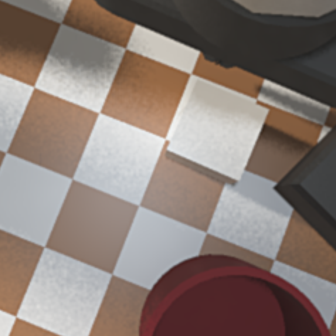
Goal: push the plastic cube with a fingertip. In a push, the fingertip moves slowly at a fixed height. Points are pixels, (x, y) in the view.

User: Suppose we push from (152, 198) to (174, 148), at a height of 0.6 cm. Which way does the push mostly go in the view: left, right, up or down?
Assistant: up

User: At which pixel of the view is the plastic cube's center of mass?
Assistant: (214, 133)

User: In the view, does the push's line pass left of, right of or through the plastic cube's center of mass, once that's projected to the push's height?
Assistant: Left of it

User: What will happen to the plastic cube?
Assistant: It slides, and turns clockwise by about 10° (seen from above).
